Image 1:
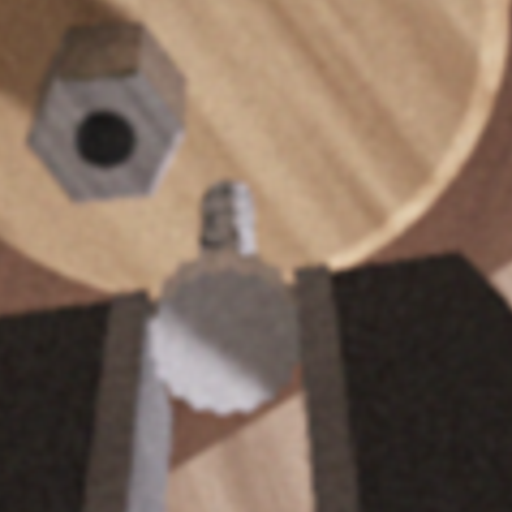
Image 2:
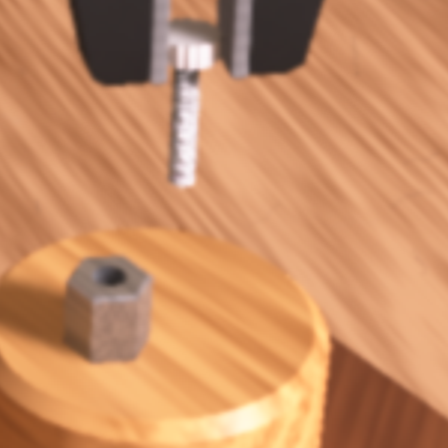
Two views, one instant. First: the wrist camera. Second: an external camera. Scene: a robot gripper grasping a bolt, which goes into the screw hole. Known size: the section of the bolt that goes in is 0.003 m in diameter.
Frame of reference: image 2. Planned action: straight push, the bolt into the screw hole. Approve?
Not yet. Tilt the bolt's rear end 4° closer to the camera, pivoting on its tip. Move the bolt 7.2 mm left and 2.0 mm closer to the camera. Then push it straight in.
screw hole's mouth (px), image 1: (104, 139)
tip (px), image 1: (226, 203)
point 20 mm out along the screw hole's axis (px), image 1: (83, 293)
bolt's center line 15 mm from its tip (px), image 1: (226, 317)
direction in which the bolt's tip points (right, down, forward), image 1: [-0.01, -0.23, 0.97]
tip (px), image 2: (180, 180)
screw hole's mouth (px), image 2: (109, 276)
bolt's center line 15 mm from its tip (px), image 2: (187, 55)
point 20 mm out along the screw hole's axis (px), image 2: (117, 122)
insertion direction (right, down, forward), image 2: [-0.04, 0.81, 0.58]
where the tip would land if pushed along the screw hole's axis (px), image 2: (174, 269)
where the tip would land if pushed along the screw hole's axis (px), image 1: (226, 120)

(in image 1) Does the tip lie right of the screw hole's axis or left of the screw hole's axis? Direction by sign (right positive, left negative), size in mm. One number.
7.3

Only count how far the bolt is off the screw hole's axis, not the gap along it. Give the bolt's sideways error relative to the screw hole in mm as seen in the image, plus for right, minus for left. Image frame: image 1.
+7.3 mm
